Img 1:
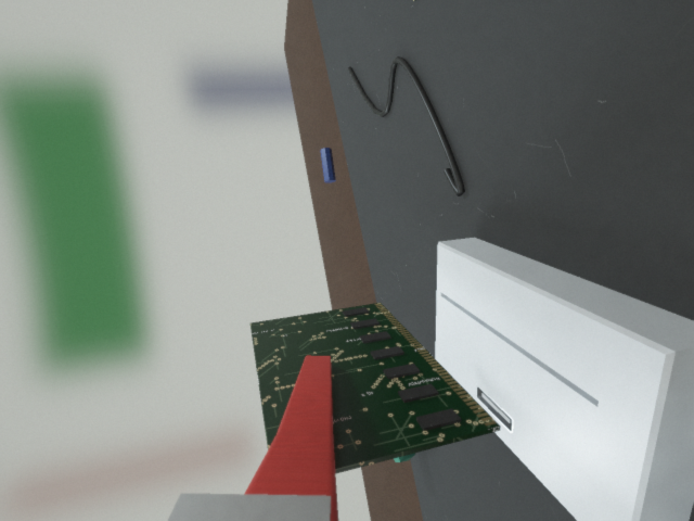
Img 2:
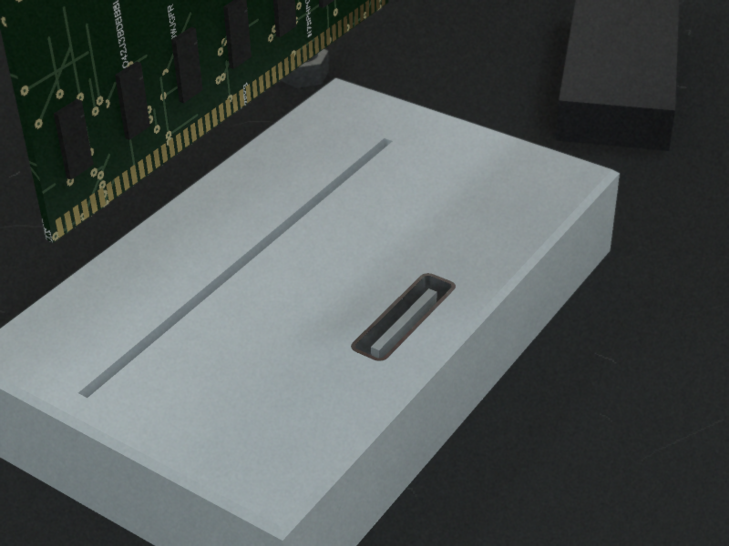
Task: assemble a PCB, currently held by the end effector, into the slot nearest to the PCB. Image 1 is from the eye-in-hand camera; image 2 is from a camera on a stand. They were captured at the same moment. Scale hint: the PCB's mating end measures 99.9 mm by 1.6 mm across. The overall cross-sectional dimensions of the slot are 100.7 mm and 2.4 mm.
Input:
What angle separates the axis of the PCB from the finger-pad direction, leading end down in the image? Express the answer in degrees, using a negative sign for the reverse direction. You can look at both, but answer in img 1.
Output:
-4
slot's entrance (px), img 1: (498, 334)
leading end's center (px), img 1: (424, 348)
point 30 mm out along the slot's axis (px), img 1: (435, 346)
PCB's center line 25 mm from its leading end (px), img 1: (366, 360)
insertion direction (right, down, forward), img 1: [0.96, -0.12, 0.25]
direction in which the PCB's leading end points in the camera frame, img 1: [0.96, -0.12, 0.25]
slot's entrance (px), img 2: (253, 252)
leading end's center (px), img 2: (239, 106)
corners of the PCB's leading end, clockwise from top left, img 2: (58, 232), (375, 6), (381, 8), (65, 235)
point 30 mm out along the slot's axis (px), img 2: (242, 128)
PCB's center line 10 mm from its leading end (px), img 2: (235, 60)
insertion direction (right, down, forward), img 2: [0.02, 0.78, 0.63]
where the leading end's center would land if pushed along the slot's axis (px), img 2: (253, 252)
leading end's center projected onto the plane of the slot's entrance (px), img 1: (498, 334)
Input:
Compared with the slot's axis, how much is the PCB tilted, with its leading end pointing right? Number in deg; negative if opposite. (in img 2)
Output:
0
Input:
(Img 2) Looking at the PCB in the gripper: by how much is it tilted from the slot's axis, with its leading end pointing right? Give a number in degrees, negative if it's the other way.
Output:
0
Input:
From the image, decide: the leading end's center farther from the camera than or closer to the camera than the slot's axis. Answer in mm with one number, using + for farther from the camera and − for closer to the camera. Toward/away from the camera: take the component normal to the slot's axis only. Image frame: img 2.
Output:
-0.2
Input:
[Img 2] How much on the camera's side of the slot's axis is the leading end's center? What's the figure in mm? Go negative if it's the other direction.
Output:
0.2
